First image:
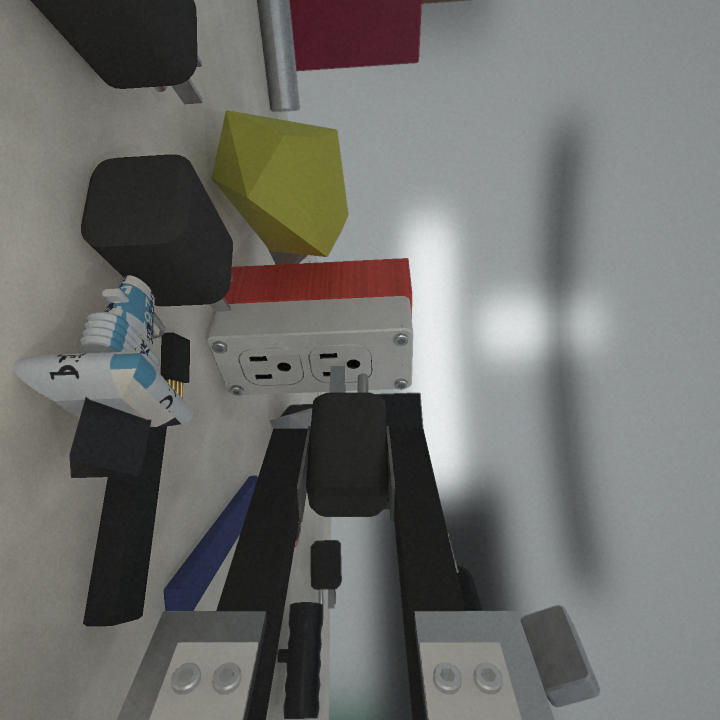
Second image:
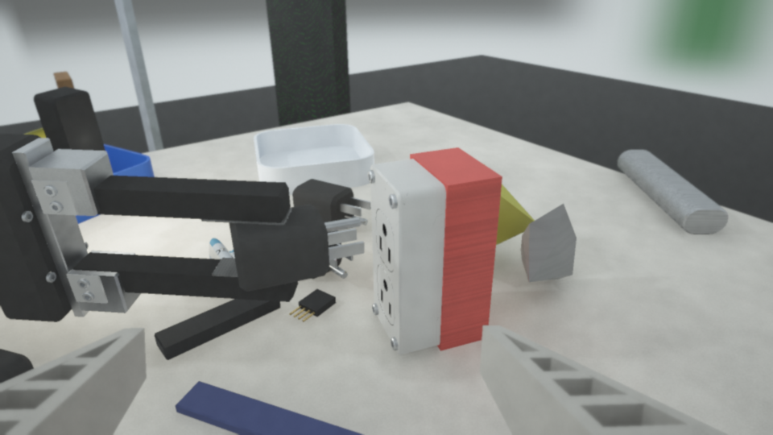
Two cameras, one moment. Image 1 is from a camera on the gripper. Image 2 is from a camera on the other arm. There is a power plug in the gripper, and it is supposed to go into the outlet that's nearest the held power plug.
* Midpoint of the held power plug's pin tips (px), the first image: [349, 376]
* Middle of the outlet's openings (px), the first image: [340, 364]
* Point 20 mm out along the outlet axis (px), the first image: [339, 398]
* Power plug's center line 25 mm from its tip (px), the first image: [349, 422]
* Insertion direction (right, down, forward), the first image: [0.00, -0.74, 0.68]
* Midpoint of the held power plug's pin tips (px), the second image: [360, 231]
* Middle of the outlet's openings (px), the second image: [384, 240]
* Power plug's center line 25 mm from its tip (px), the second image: [310, 240]
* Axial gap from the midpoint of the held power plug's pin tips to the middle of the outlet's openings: 11 mm
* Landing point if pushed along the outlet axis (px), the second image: [381, 227]
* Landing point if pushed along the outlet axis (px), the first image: [350, 357]
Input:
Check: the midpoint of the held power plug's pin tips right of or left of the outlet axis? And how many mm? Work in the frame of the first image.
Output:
4 mm right
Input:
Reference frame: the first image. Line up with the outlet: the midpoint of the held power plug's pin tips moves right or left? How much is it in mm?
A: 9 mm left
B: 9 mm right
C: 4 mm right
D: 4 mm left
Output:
D
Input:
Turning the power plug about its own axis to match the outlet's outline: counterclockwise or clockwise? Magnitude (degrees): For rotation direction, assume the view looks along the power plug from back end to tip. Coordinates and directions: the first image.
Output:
3° counterclockwise
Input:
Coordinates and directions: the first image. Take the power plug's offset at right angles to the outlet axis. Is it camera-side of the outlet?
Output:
Yes.
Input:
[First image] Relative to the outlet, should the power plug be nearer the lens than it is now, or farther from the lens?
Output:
Farther
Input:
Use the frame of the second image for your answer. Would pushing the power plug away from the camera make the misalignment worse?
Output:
Yes
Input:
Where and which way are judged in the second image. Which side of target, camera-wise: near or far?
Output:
Far.
